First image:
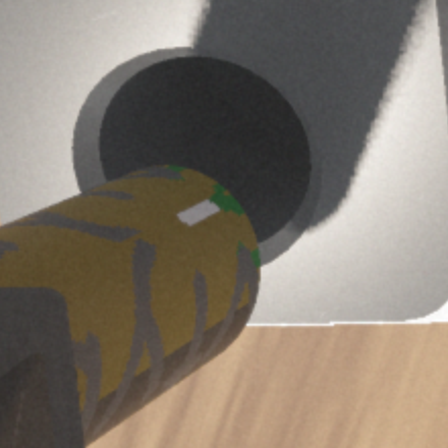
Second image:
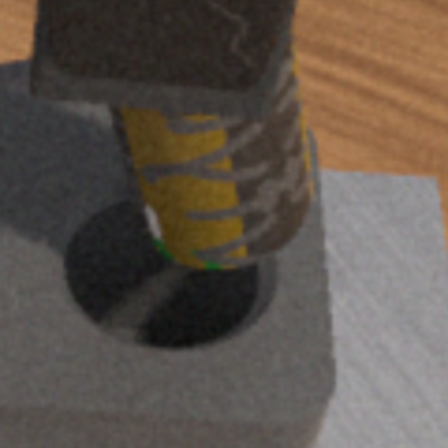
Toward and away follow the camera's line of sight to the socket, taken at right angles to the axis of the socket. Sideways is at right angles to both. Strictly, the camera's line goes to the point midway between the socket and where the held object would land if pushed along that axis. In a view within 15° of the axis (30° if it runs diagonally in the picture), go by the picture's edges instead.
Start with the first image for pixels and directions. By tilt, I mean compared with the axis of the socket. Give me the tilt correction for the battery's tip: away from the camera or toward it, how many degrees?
Toward the camera, 6.9°

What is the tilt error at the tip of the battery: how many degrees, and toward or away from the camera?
6.9° away from the camera

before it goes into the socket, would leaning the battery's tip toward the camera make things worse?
no

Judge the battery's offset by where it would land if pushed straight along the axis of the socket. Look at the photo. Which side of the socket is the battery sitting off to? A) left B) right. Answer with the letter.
B

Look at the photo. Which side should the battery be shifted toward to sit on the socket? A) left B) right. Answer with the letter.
A

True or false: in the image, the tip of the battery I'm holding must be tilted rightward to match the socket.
False

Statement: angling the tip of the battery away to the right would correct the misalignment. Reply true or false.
false

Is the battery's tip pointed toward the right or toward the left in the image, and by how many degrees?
Toward the right, 14.6°

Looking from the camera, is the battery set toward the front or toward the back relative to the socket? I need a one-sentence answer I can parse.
It is set toward the back.
